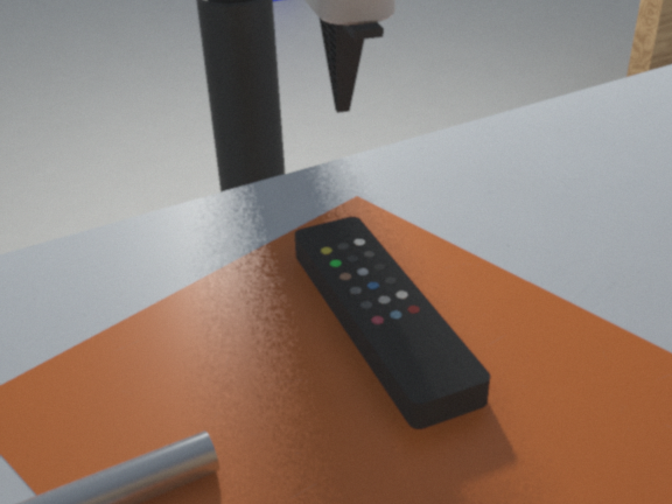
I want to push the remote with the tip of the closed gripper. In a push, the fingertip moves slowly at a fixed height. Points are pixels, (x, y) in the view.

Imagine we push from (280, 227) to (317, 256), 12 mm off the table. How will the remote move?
It slides along with almost no turn.
